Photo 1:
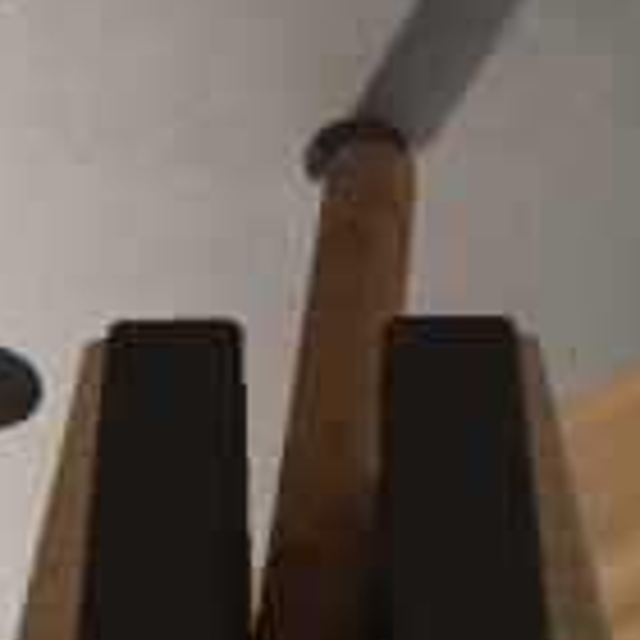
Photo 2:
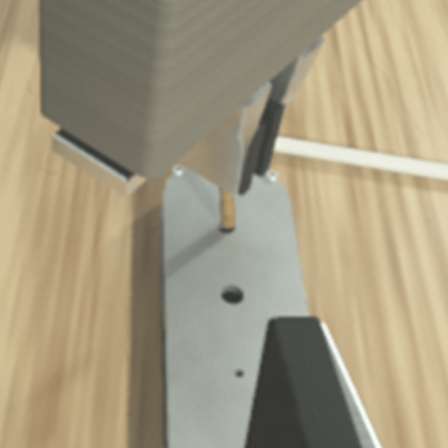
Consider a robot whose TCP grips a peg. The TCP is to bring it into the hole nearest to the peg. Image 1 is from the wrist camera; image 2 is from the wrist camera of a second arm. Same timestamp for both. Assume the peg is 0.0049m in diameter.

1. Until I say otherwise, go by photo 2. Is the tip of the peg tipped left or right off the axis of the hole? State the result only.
Right
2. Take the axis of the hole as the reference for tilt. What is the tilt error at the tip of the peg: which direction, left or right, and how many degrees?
Right, 9.1°
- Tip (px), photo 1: (371, 179)
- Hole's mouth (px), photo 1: (359, 159)
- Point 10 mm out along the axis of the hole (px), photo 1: (364, 292)
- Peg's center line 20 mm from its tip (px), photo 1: (340, 430)
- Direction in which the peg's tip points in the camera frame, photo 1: [0.05, -0.46, 0.89]
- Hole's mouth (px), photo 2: (226, 227)
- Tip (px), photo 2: (228, 223)
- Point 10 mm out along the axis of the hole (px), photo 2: (230, 207)
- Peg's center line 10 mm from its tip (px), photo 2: (227, 202)
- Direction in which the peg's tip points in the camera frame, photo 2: [0.12, 0.71, 0.69]
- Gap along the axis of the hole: 0.0016 m
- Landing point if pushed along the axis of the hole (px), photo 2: (227, 226)
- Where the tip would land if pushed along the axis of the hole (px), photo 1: (370, 159)
